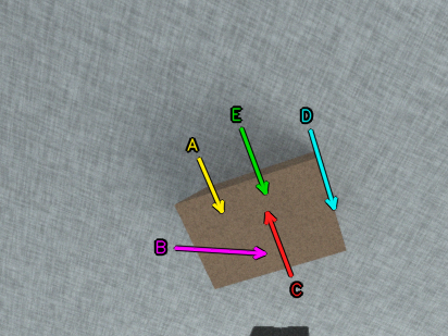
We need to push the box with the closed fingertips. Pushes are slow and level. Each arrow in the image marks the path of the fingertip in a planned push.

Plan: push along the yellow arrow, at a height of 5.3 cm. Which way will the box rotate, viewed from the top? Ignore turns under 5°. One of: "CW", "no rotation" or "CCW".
CCW
